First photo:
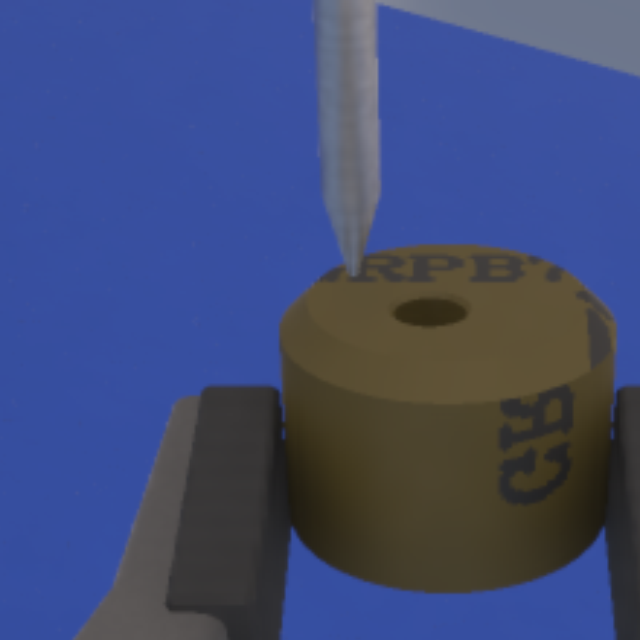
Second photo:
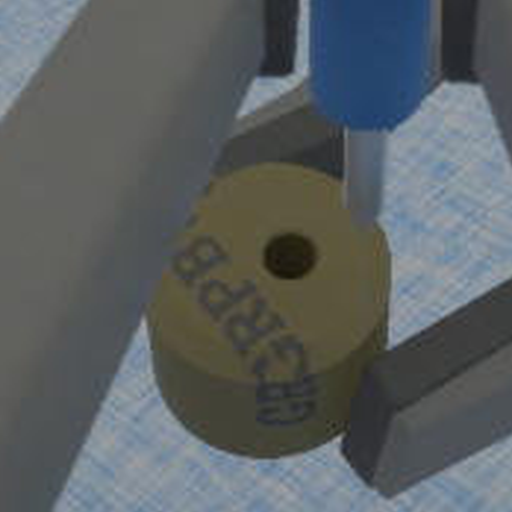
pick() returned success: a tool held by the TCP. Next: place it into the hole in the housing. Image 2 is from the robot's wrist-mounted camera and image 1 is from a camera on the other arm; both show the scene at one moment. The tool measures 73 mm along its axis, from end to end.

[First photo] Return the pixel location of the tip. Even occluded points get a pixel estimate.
(353, 275)

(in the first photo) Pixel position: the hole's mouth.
(429, 308)

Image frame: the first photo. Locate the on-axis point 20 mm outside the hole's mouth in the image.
(428, 56)

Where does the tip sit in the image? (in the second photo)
(363, 235)

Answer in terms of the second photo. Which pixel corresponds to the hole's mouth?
(289, 254)

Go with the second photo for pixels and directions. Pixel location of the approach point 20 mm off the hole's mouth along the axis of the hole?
(287, 144)

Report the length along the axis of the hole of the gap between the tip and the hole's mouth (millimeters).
5.3

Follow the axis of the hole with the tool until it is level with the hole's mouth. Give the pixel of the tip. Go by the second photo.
(362, 262)

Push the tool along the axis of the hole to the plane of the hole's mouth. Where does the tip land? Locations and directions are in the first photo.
(355, 339)

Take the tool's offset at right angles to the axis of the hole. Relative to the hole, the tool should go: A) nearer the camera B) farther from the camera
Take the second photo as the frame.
B

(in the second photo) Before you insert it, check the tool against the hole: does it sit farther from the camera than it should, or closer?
Closer

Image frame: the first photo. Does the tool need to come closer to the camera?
No.

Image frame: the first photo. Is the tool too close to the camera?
Yes.
